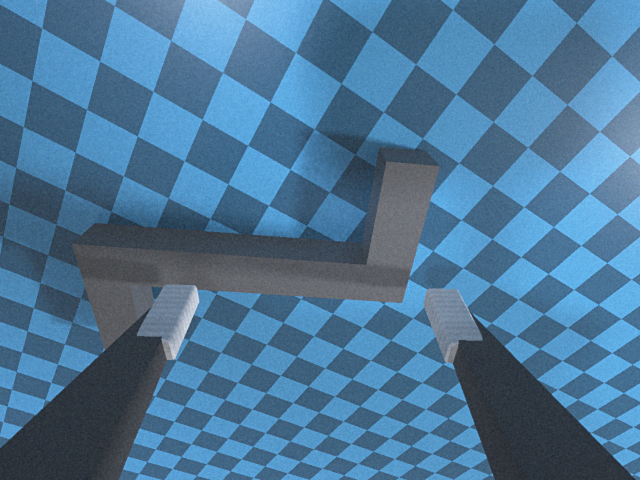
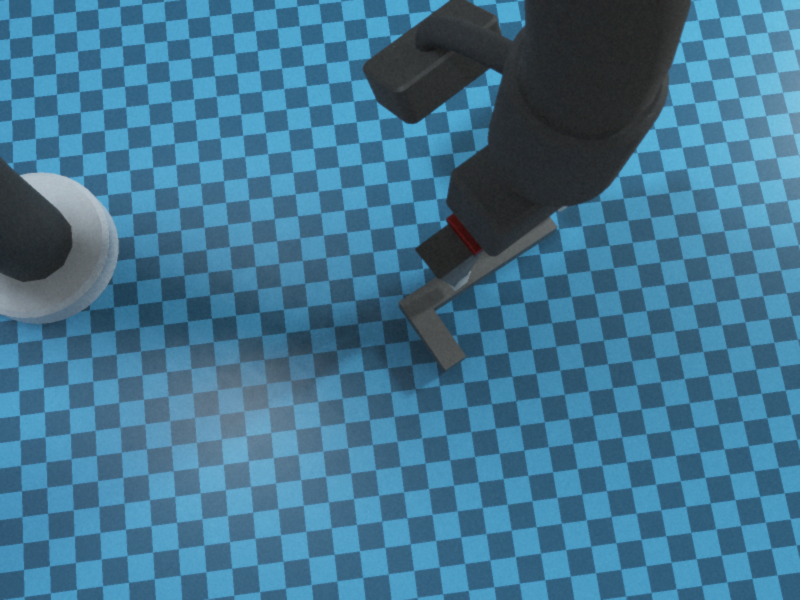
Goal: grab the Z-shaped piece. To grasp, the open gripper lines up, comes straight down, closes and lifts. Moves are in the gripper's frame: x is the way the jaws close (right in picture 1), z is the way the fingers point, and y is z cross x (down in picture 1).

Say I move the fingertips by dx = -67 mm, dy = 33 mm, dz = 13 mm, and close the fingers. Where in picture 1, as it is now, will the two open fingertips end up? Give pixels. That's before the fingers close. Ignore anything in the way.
(44, 336) and (229, 338)

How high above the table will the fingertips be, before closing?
8 mm

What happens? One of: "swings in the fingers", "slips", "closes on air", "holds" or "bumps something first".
holds

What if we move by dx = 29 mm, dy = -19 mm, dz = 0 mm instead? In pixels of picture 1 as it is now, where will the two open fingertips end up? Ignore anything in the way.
(292, 242) and (537, 247)

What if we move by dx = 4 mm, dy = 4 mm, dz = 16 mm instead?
(224, 273) and (422, 276)

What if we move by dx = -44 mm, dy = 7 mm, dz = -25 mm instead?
(2, 372) and (276, 375)

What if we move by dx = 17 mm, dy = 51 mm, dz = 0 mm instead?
(263, 397) and (446, 399)

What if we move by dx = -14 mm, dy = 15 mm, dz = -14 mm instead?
(143, 362) and (380, 365)

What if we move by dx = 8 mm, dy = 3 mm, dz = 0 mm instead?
(226, 302) and (448, 305)
